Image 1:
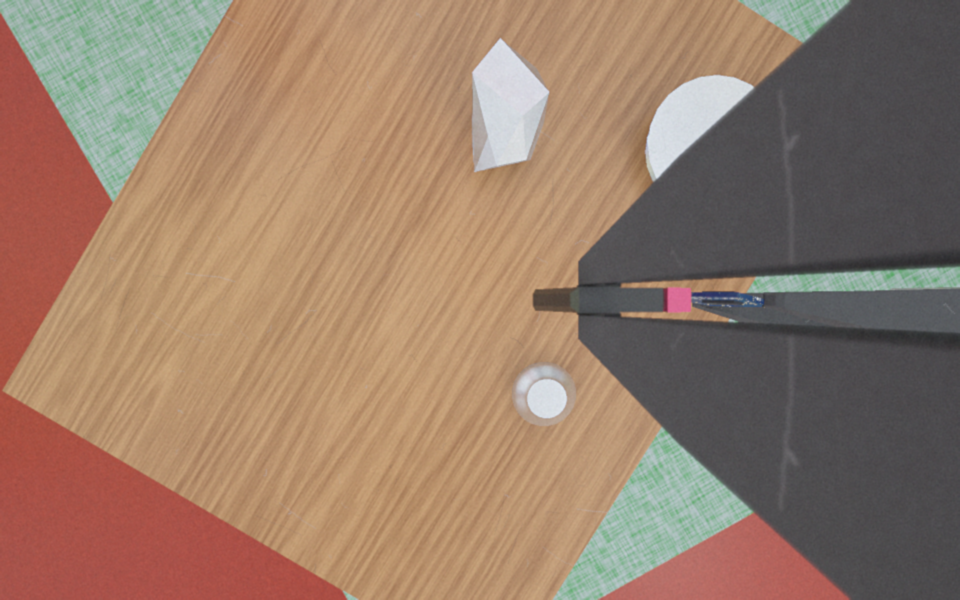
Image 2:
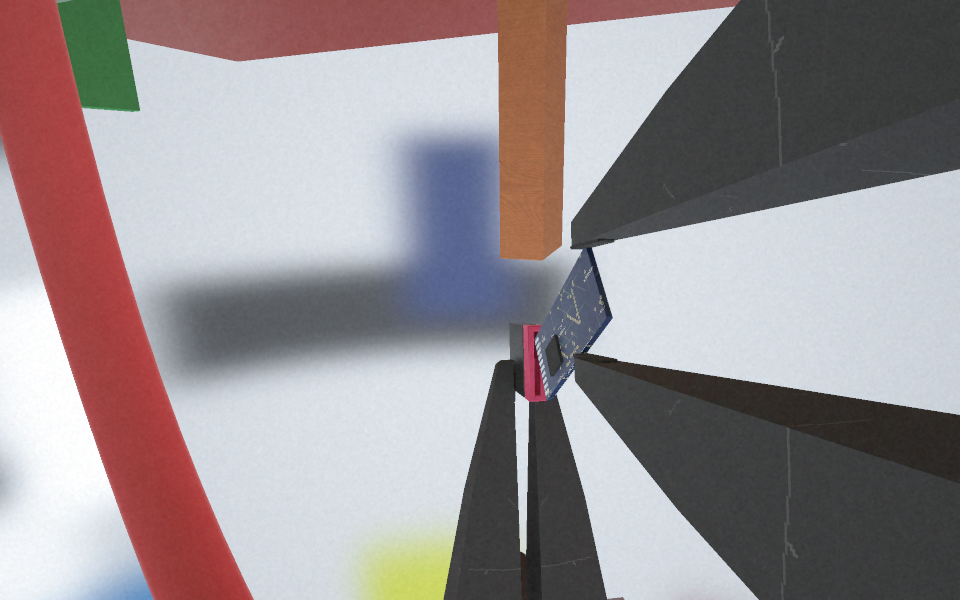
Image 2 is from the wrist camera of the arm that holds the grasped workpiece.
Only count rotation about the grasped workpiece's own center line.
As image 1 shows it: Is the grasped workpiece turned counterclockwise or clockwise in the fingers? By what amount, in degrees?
Counterclockwise, 1 degree

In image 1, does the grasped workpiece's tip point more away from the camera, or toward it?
Toward
